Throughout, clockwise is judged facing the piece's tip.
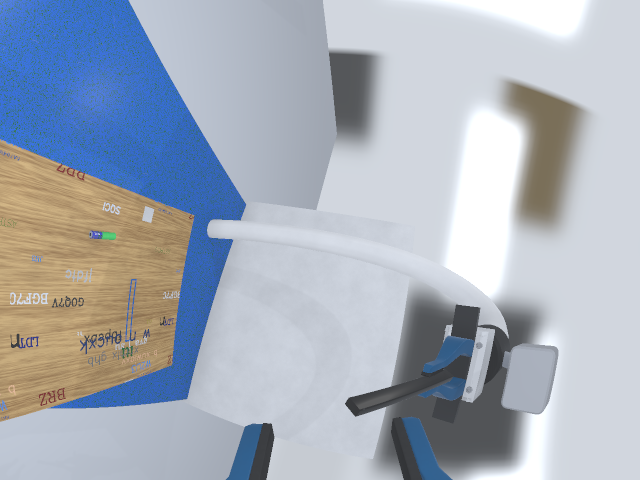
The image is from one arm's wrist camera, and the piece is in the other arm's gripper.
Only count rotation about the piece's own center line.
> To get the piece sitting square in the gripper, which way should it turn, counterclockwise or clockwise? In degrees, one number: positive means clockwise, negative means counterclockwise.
-23.0
